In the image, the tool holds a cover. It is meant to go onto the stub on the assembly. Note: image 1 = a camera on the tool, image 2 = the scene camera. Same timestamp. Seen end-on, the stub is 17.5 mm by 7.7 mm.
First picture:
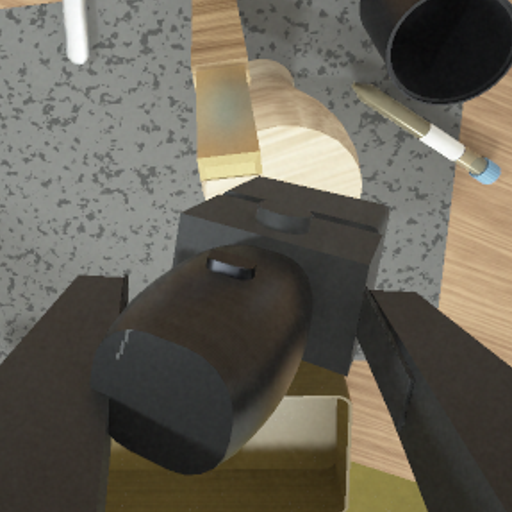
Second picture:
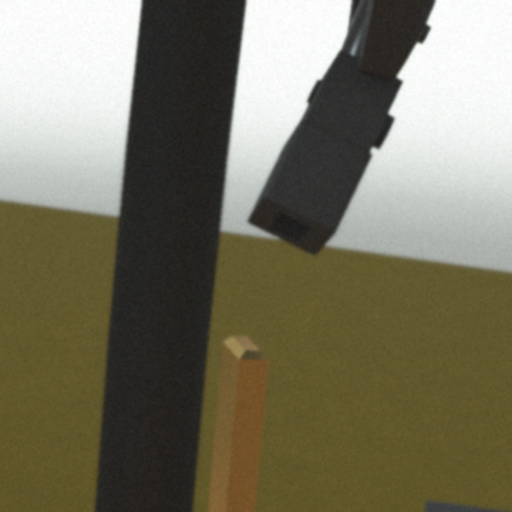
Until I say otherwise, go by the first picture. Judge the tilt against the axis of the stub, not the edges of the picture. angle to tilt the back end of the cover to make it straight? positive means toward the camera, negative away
-29°
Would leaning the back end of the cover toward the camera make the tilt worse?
Yes
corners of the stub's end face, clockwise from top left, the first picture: [204, 167], [254, 161], [255, 173], [206, 179]
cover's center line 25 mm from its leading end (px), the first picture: [284, 262]
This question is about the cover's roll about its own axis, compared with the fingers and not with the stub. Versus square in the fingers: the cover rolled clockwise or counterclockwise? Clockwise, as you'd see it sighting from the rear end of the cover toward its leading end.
clockwise
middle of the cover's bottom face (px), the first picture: [311, 232]
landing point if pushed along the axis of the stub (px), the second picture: [277, 360]
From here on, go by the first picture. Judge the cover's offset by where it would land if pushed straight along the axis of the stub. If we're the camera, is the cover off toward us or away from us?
toward us
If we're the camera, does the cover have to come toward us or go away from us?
away from us
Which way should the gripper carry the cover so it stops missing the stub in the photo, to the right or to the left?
It should carry it to the left.
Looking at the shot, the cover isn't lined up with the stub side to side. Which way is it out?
Right
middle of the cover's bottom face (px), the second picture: [289, 227]
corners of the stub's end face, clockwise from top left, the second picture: [232, 336], [247, 336], [260, 350], [245, 350]
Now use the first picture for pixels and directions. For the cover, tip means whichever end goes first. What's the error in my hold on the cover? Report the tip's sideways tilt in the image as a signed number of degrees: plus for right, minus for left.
17°
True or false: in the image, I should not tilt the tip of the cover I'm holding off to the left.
False
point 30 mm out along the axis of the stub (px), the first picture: [237, 241]
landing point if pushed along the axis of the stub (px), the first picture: [290, 151]
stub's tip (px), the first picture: [230, 170]
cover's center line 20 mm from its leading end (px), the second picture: [324, 156]
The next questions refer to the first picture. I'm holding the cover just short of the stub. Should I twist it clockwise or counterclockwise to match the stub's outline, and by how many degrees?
Counterclockwise, 13 degrees.
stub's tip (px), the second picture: [246, 343]
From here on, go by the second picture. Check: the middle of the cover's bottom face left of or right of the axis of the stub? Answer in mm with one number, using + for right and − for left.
+8.2
